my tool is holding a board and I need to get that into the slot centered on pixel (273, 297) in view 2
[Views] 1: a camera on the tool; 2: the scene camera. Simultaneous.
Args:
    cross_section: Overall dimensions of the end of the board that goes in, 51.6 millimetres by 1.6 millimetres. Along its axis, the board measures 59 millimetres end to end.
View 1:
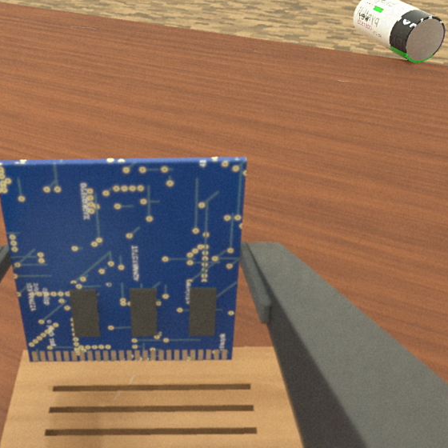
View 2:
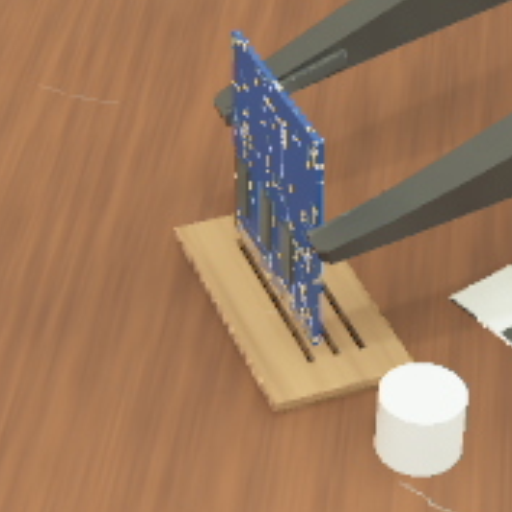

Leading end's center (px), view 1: [130, 359]
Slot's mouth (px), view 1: [151, 387]
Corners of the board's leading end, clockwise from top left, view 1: [33, 357], [228, 355], [229, 360], [32, 362]
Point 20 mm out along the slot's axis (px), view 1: [148, 333]
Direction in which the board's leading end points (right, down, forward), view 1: [0.02, 0.83, 0.56]
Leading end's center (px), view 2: [275, 283]
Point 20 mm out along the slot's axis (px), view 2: [274, 236]
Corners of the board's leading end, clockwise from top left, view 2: [235, 227], [241, 226], [318, 343], [311, 345]
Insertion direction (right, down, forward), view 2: [0.00, 0.76, 0.65]
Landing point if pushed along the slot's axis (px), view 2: [274, 310]
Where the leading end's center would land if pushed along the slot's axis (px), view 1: [132, 382]
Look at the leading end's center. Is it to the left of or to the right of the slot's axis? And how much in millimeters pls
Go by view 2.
Right, 0.3 mm
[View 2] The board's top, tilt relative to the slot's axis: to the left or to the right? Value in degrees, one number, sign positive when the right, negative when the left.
0
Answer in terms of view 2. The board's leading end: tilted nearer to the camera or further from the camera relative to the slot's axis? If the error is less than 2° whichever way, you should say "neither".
neither
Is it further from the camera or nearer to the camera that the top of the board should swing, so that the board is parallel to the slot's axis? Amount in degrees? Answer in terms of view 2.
Nearer, 1°
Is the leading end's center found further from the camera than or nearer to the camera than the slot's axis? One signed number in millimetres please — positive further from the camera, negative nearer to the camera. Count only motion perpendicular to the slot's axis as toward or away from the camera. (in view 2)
-5.2
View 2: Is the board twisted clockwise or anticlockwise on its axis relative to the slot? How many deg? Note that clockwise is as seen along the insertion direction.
Anticlockwise, 1°
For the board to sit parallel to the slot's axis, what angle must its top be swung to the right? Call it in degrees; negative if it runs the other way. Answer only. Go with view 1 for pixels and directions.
-1
